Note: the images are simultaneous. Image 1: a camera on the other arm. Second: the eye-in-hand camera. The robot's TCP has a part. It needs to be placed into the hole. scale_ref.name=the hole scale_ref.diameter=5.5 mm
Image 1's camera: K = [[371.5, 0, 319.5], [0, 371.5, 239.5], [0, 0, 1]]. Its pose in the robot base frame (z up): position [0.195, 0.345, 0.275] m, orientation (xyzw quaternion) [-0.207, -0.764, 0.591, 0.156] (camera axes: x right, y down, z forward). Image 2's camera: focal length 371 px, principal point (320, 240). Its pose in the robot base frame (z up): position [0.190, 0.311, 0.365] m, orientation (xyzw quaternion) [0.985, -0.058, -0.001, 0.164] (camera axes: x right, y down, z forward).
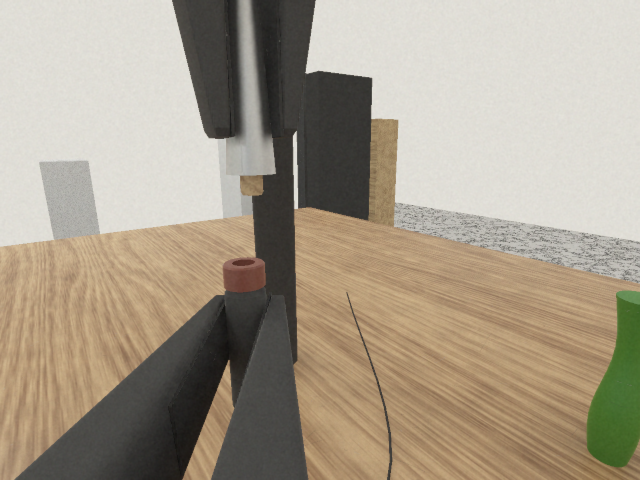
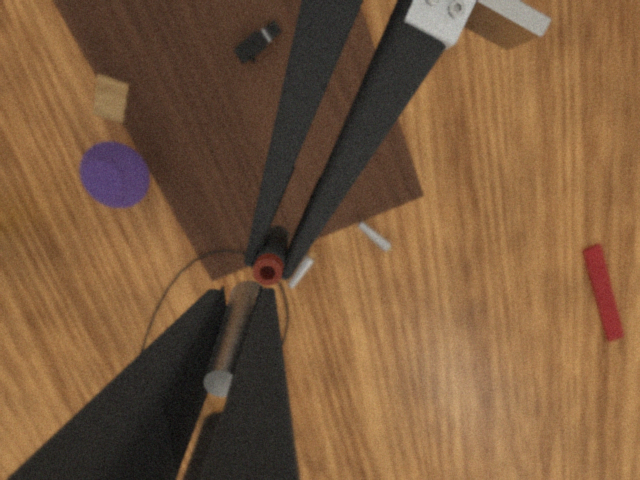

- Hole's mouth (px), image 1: (243, 262)
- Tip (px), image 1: (252, 194)
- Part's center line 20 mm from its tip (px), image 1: (247, 102)
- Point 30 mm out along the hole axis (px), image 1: (235, 134)
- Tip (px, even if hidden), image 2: (252, 290)
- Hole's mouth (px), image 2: (267, 273)
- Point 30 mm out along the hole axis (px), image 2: (253, 320)
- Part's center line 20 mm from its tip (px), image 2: (239, 327)
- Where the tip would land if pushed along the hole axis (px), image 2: (259, 267)
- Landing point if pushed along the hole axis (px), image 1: (255, 263)
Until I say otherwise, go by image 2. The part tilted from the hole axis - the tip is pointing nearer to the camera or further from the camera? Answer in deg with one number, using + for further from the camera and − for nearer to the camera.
0.0
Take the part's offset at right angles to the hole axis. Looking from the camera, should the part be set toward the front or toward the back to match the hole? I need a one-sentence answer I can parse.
It should be set toward the back.
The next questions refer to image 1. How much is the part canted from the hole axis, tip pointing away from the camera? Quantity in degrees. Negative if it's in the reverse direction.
0.0
